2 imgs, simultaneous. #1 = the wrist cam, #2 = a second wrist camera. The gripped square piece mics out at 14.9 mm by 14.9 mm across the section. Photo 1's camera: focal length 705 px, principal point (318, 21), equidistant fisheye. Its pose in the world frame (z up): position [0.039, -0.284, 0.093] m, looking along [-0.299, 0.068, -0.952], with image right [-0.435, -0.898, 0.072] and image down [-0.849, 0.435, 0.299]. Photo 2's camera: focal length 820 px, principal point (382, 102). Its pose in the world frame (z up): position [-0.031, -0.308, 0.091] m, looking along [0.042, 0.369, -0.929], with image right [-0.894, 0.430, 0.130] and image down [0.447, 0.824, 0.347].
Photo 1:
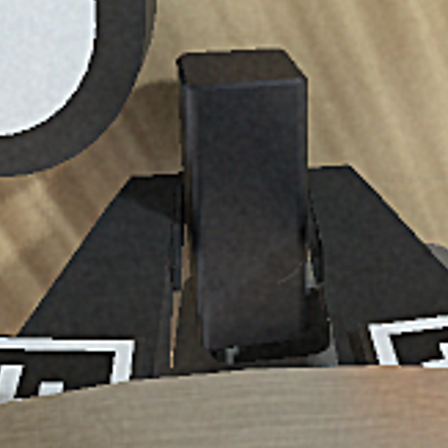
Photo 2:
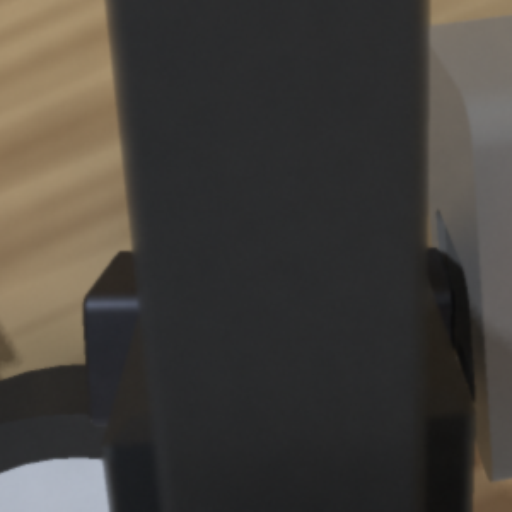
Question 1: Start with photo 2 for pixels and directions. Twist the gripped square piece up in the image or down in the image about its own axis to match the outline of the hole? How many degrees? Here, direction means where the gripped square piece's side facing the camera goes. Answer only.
11° down
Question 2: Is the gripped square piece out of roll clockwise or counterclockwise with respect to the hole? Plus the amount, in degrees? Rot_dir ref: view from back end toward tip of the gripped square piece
11° counterclockwise
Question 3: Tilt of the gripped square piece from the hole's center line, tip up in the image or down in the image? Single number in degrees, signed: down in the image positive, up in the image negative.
8
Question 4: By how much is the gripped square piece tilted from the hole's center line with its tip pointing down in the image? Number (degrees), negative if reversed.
8
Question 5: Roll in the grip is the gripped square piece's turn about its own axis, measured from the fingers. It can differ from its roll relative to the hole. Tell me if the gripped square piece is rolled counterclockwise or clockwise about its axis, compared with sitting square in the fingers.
counterclockwise
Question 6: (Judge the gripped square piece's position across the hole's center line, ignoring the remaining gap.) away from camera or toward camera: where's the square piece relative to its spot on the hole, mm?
away from camera, 1.7 mm
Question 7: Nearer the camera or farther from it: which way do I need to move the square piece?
Nearer the camera.
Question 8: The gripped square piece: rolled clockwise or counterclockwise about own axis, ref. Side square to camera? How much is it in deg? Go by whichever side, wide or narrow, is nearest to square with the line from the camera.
25° clockwise
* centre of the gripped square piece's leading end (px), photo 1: (247, 316)
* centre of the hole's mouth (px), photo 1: (269, 319)
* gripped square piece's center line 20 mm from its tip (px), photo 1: (242, 195)
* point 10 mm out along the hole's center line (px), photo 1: (260, 266)
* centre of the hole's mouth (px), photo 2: (454, 302)
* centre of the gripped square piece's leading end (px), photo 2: (445, 327)
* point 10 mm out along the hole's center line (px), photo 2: (366, 316)
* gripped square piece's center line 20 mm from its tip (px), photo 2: (268, 330)
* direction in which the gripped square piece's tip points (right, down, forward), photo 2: [1.00, 0.00, 0.05]
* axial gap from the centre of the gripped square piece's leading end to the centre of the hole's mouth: 1.3 mm
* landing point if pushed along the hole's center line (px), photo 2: (456, 326)
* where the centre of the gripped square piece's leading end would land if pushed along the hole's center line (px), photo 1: (248, 322)
